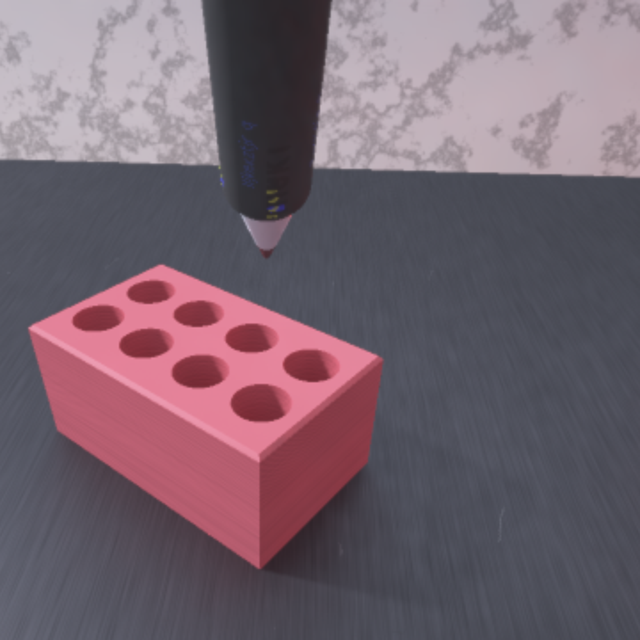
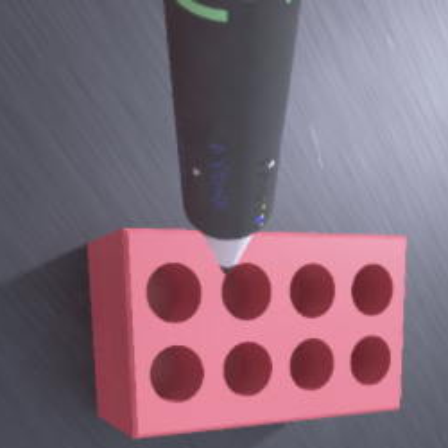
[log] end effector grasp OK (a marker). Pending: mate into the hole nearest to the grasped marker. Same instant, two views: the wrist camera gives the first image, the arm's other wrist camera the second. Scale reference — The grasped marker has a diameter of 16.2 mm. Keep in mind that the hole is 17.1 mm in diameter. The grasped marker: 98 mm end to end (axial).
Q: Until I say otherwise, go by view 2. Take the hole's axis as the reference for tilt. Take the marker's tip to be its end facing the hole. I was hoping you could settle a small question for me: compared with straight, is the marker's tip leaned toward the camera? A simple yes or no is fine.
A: No
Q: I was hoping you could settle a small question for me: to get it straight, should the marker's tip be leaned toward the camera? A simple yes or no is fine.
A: Yes
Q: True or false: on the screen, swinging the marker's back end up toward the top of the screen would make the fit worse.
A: True
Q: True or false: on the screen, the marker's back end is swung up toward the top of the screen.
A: True
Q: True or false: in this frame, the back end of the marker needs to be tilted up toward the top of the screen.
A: False
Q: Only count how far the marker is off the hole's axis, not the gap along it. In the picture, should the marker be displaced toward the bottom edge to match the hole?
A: Yes
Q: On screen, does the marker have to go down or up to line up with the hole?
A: Down
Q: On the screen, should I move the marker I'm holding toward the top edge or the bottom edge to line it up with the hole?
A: bottom
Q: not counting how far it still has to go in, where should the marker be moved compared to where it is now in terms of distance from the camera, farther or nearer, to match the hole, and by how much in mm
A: farther, 4.2 mm
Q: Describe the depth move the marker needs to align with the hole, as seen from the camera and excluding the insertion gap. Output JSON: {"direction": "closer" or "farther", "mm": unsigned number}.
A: {"direction": "farther", "mm": 4.2}
